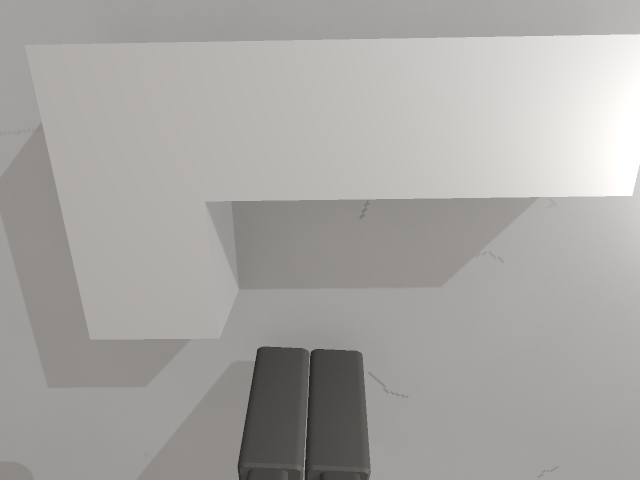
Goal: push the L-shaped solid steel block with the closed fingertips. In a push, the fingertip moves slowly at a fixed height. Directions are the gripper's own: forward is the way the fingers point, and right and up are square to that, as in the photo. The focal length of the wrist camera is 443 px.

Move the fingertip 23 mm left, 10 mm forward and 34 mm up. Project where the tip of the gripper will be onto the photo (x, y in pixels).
(194, 195)

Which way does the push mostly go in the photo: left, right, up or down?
up

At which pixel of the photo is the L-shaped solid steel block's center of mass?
(299, 150)

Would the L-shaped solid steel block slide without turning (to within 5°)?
No

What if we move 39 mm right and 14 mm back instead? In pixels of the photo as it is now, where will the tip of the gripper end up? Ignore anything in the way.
(513, 433)

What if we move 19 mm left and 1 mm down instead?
(219, 360)
